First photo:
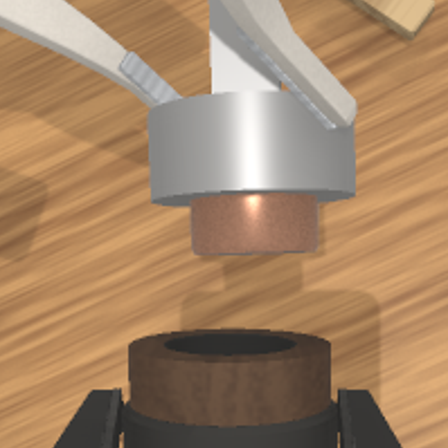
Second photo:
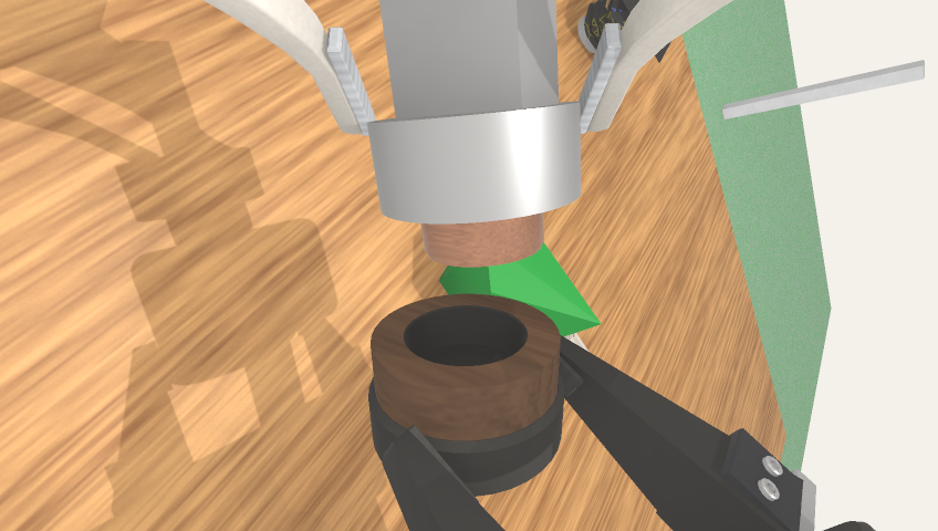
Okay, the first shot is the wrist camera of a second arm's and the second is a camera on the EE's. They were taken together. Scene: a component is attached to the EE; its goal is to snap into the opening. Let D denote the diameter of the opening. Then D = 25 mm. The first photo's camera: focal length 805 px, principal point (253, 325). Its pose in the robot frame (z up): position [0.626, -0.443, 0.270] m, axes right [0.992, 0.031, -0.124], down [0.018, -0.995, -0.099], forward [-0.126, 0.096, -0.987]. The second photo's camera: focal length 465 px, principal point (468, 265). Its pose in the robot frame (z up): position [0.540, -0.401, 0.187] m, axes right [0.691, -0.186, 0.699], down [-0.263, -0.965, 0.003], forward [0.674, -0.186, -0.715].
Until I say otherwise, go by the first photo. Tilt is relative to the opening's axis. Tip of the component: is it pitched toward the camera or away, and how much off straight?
Toward, 4°
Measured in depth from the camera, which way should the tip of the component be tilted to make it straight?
Away from the camera
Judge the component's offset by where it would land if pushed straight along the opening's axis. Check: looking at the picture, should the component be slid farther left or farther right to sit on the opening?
Farther left
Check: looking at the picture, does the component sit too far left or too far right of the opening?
Too far right
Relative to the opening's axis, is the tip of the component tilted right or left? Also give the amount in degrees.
2° right
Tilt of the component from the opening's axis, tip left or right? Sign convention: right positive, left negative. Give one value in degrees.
2
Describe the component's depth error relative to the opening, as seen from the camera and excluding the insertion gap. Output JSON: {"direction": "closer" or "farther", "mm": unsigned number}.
{"direction": "closer", "mm": 1.5}
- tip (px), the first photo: (255, 253)
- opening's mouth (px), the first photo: (230, 343)
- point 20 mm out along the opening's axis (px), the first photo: (229, 240)
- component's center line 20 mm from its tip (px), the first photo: (251, 146)
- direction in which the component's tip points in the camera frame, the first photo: [0.03, 1.00, 0.07]
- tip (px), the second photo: (484, 247)
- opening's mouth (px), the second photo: (465, 332)
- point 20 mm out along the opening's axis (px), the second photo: (464, 240)
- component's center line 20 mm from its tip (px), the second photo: (475, 146)
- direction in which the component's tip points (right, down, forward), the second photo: [0.09, 0.94, 0.33]
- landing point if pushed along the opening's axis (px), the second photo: (484, 324)
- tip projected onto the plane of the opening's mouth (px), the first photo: (255, 344)
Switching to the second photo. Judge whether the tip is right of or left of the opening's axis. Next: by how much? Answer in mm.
4.0 mm right
